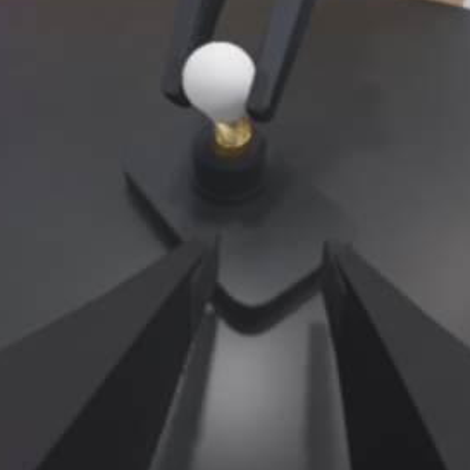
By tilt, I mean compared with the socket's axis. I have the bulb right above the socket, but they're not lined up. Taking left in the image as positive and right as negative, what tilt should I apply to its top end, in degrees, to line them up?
-11°
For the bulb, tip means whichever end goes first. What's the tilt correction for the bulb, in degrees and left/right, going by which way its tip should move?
11° left
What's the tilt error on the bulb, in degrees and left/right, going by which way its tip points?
11° right
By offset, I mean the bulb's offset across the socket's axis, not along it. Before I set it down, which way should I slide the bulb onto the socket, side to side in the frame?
Left
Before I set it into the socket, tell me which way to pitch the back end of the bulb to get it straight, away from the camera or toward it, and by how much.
Away from the camera by 5°
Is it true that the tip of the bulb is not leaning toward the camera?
Yes
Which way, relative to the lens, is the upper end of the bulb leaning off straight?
Toward the lens
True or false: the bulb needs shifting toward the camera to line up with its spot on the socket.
True
